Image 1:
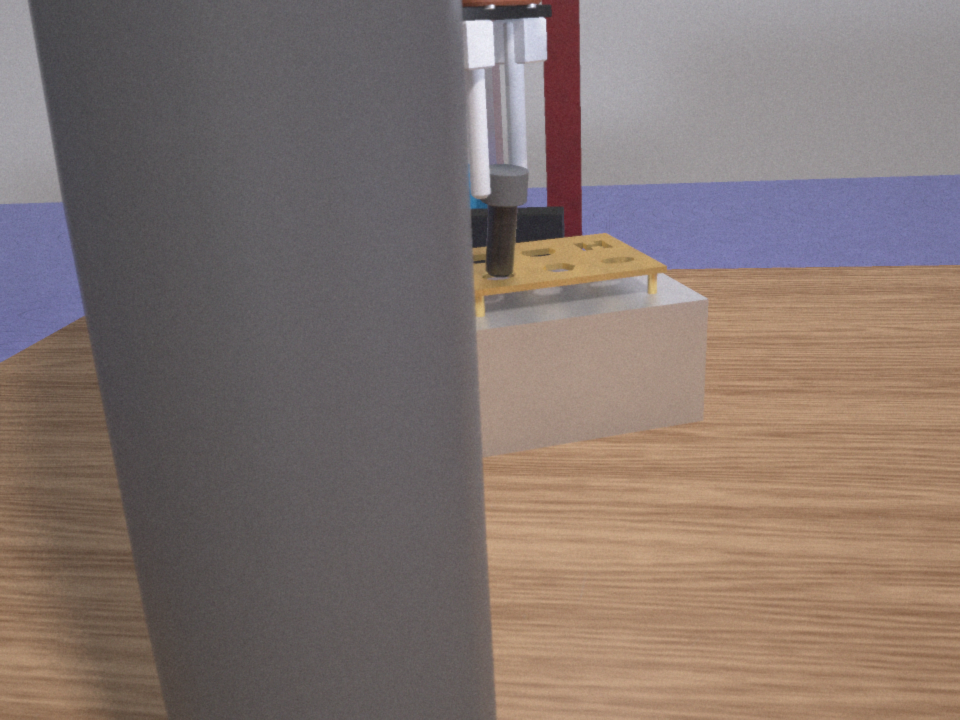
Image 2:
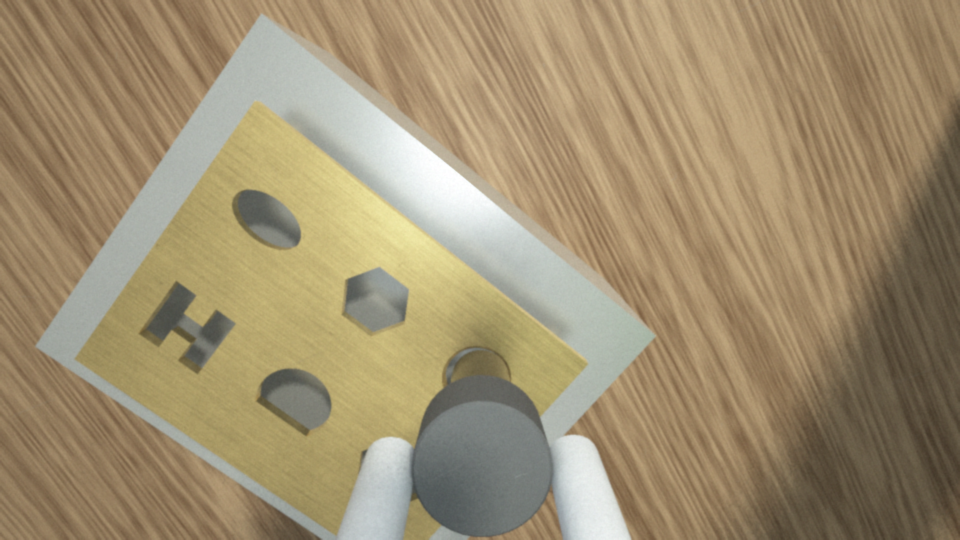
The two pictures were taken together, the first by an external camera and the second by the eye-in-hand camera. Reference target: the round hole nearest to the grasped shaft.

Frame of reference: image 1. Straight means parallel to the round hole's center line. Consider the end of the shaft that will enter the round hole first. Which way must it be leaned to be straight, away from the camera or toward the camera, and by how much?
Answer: Toward the camera, 4°
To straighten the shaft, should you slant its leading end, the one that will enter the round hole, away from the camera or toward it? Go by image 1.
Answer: toward
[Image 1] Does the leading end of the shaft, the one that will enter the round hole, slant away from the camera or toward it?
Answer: away
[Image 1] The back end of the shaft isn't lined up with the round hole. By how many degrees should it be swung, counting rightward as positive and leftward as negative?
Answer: -6°
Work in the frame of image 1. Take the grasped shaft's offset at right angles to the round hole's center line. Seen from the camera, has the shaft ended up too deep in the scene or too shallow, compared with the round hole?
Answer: Too shallow
